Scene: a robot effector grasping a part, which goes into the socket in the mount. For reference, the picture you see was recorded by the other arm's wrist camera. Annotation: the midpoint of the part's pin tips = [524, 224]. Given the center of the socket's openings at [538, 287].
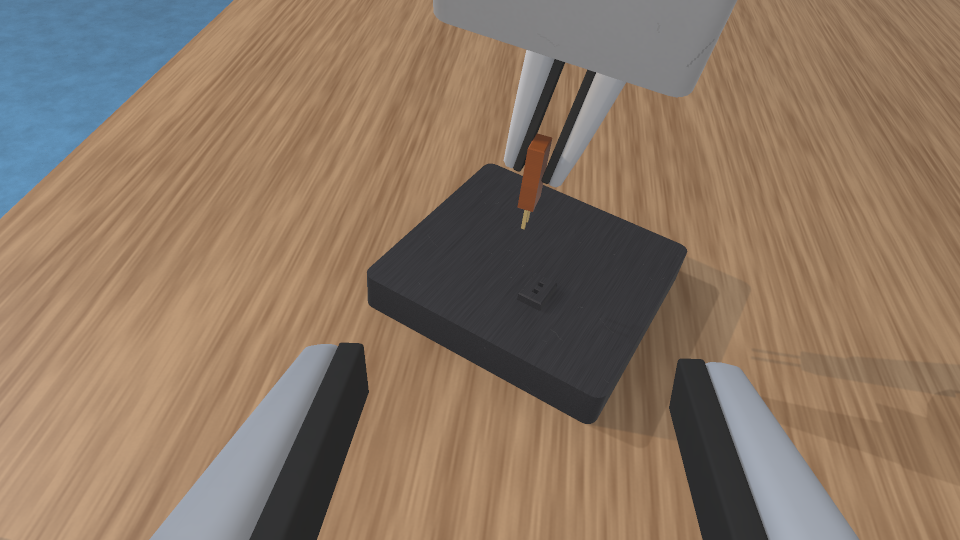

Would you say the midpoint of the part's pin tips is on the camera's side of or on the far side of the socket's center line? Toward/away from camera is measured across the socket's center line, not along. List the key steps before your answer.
Bottom at [524, 224], socket at [538, 287]
Gap along the axis ≈ 22.9 mm
Pushed straight in, it lands at [514, 279]
Its miss has a component of 2.7 px away from the camera
Scale that way ≈ 2.24 px/mm
Offset = 2.7 / 2.24 = 1.2 mm
So: Far side

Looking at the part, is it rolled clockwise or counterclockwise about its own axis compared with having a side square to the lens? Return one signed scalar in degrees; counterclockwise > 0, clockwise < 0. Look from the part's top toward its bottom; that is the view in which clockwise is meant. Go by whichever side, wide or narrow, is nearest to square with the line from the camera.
-10

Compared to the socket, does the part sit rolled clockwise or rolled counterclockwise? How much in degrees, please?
12° counterclockwise
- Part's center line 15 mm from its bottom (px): [532, 182]
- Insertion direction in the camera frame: [-0.10, 0.71, 0.69]
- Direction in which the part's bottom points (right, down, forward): [-0.10, 0.71, 0.69]
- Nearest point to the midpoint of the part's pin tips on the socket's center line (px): [551, 232]
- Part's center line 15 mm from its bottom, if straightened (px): [532, 182]
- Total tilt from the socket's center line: 0°
